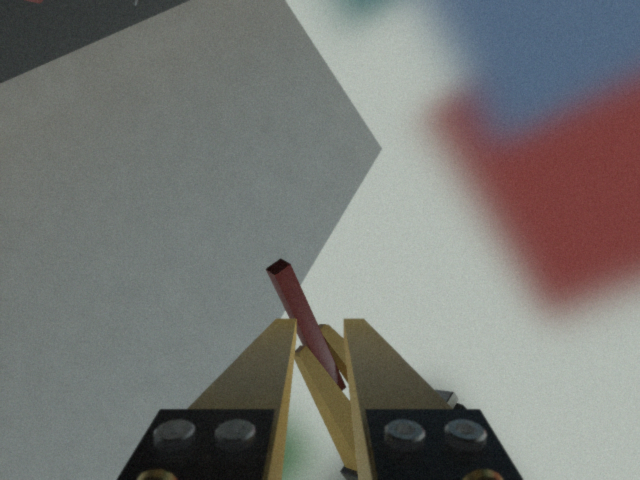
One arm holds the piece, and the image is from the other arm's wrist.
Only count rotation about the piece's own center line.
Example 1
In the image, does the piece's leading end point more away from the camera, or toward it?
toward
